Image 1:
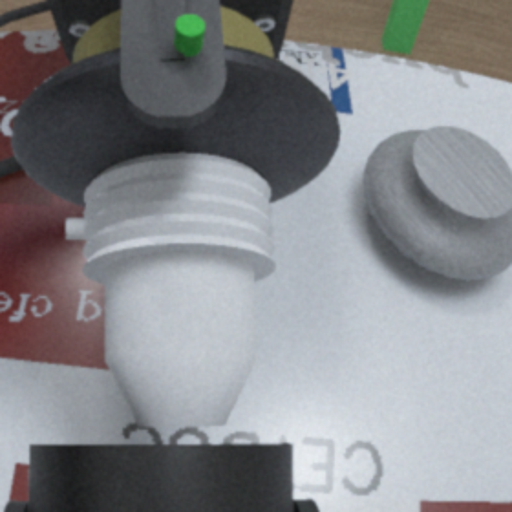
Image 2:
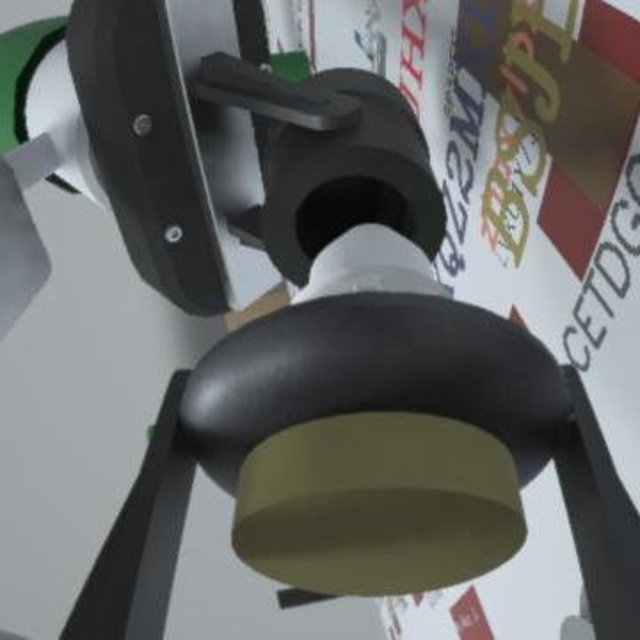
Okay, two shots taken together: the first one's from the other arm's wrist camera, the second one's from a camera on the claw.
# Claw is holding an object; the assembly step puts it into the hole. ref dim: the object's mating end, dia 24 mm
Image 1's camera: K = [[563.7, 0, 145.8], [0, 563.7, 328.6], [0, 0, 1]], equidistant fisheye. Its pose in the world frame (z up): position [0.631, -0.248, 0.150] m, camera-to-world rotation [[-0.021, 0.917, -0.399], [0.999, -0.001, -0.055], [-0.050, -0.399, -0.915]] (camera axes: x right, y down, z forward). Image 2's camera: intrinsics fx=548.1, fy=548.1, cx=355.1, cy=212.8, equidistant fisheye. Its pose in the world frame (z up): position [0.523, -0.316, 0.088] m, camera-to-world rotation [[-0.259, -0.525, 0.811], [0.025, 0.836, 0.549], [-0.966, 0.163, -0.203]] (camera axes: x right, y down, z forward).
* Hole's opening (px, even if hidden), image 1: [161, 446]
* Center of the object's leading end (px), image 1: [181, 426]
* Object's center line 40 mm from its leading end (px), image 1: [177, 184]
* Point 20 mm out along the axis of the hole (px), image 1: [160, 317]
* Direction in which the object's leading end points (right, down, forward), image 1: [0.01, 0.99, -0.15]
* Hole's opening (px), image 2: [355, 230]
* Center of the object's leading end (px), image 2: [370, 250]
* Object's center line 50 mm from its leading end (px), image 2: [377, 459]
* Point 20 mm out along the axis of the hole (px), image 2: [362, 293]
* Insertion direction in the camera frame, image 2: [-0.07, -0.54, 0.84]
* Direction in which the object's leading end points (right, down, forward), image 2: [0.00, -0.54, 0.84]
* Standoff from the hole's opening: 0.32 cm
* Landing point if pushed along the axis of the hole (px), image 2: [369, 242]
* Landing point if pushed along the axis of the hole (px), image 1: [181, 446]
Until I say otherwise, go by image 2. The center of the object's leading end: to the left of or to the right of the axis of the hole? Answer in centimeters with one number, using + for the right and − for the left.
+0.26
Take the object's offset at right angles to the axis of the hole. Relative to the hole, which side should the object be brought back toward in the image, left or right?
Left
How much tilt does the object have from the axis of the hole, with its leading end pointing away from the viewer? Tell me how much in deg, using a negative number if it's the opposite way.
+1
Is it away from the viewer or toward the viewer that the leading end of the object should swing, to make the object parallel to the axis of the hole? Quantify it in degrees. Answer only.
Toward, 1°
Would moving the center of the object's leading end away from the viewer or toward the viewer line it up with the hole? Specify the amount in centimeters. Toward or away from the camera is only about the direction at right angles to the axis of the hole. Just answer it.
Toward, 0.34 cm
